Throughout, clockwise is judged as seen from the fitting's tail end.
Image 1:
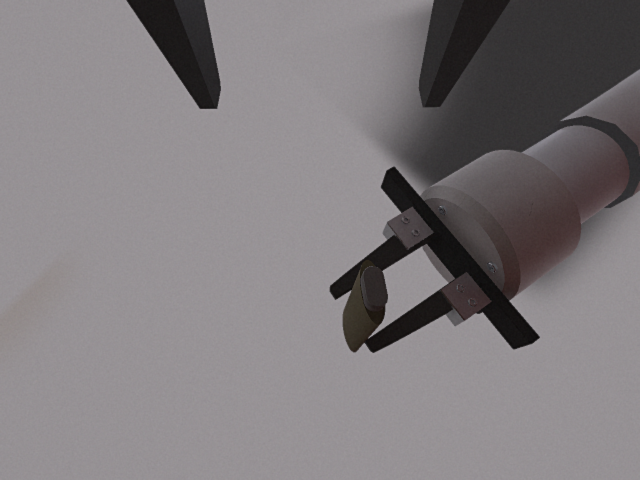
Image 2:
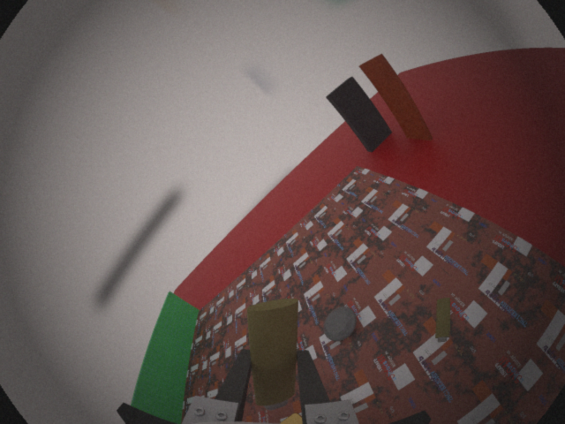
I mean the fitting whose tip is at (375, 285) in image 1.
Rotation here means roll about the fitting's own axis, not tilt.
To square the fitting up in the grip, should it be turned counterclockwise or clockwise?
Clockwise
